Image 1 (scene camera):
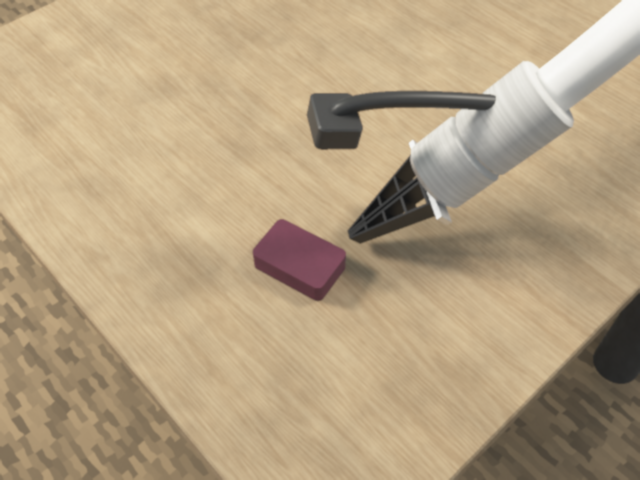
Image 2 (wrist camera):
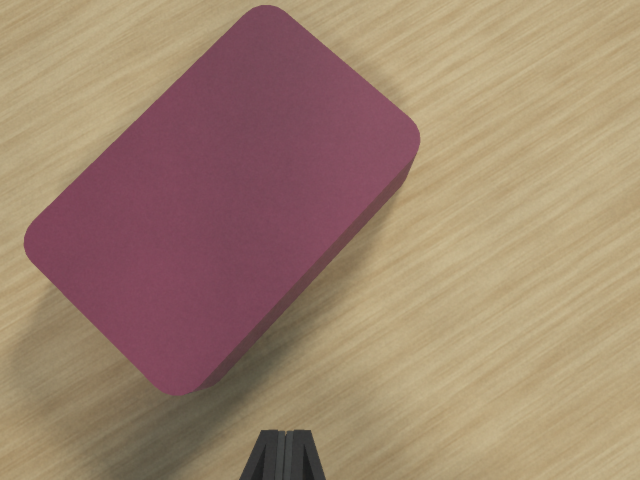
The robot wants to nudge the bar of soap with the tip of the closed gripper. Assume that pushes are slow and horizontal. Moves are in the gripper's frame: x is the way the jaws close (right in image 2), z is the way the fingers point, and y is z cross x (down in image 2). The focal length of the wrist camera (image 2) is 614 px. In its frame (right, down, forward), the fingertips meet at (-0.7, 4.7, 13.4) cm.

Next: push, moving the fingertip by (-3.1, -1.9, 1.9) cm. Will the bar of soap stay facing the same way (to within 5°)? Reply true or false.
false

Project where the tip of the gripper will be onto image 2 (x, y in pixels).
(152, 330)

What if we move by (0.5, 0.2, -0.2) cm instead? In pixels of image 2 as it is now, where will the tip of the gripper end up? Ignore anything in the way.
(312, 468)

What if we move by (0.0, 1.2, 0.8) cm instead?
(291, 456)
